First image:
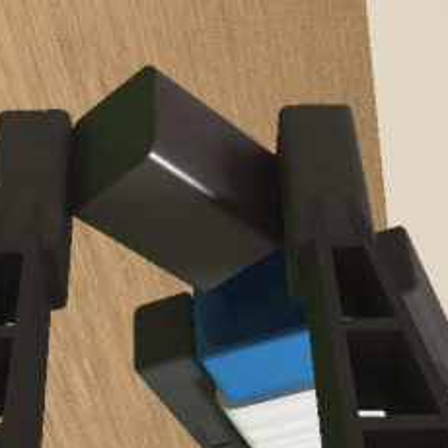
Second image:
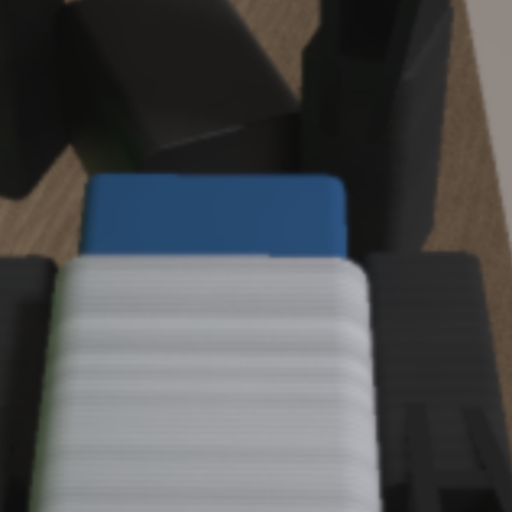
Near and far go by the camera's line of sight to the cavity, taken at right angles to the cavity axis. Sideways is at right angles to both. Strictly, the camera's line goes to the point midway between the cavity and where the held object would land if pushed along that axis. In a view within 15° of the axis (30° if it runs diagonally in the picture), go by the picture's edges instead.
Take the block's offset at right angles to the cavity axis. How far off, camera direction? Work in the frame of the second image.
2.3 mm too far from the camera.
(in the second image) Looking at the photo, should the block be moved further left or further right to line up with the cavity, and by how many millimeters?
Further left, 1.2 mm
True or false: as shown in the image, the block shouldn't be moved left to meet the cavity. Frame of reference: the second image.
False
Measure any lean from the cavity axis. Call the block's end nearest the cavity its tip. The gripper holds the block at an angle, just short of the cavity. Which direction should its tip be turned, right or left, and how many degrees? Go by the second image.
Left, 22 degrees
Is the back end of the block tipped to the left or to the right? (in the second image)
left
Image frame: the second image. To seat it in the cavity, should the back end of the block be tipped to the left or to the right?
right
